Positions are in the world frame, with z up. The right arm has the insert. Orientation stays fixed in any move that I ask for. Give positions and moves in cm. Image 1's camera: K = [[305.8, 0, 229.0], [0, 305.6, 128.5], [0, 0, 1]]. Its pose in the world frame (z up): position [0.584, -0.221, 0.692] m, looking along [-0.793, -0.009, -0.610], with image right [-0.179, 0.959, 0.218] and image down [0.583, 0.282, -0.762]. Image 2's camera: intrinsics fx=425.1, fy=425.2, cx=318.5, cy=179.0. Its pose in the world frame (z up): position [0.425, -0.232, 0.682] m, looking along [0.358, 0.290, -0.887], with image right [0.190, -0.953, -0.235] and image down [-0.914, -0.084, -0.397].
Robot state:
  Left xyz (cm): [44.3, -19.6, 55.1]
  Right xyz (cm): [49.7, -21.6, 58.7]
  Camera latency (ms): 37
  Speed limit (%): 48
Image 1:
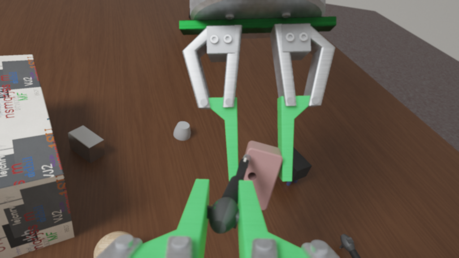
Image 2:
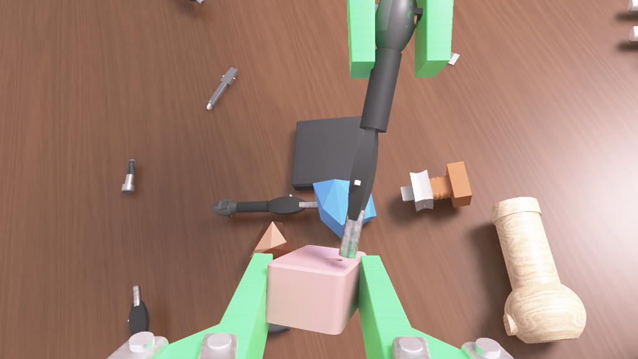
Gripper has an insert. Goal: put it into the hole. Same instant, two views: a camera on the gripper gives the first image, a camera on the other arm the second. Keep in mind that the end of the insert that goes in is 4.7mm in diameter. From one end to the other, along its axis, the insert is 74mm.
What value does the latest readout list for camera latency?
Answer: 37 ms
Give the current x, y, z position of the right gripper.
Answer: [49.7, -21.6, 58.7]
